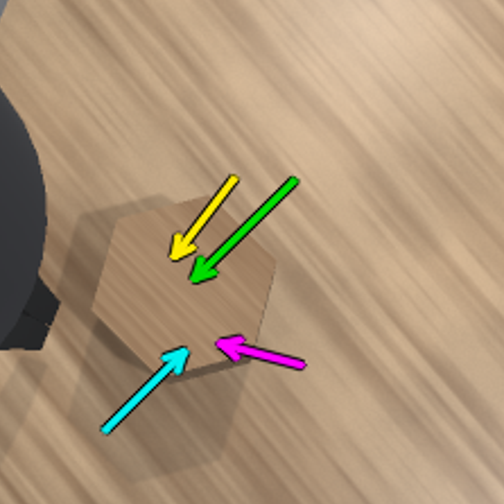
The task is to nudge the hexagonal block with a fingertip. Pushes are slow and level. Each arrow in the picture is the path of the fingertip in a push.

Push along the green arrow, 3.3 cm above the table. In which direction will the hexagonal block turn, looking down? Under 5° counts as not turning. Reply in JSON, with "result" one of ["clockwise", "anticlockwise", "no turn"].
{"result": "no turn"}
